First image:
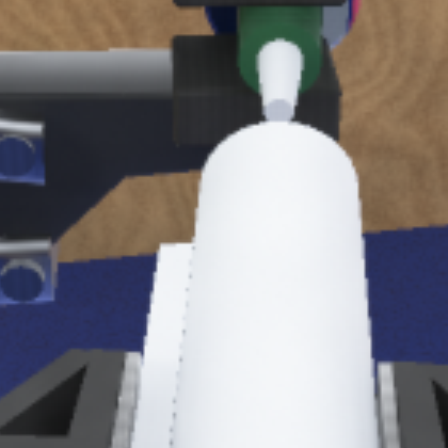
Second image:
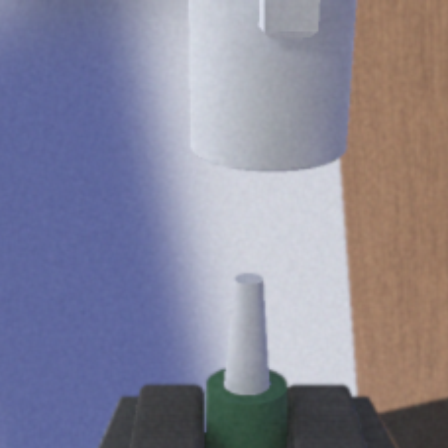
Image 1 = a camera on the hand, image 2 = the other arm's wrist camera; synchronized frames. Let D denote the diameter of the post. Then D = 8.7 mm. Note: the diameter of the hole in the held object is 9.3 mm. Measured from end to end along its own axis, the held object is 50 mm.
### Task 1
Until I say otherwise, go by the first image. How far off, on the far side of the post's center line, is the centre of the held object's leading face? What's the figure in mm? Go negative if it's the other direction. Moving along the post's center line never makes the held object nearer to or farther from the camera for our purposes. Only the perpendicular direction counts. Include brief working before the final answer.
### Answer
The first image: leading end at (278, 190), post at (279, 112)
The second image: leading end at (268, 150), post at (248, 278)
Let g be the gap along the axis, d the offset away from the first image's camera, and s the offset to the right in the first image
s ≈ 0.1 mm
In the first image it looks 6.4 mm out along the axis: 0.45 g + 0.89 d = 6.4
In the second image it looks 10.5 mm out along the axis: 0.93 g + 0.02 d + 0.38 s = 10.5
Solving: g = 11.2 mm, d = 1.5 mm
Answer: +1.5
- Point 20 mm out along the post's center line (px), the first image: (276, 230)
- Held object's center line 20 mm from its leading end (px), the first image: (276, 333)
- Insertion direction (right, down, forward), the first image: [0.07, -0.52, 0.85]
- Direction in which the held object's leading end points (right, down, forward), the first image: [0.07, -0.52, 0.85]
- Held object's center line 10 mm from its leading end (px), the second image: (271, 19)
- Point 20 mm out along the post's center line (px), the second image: (253, 38)
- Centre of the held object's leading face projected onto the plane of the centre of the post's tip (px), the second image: (264, 278)
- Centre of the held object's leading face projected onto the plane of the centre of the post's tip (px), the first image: (279, 126)
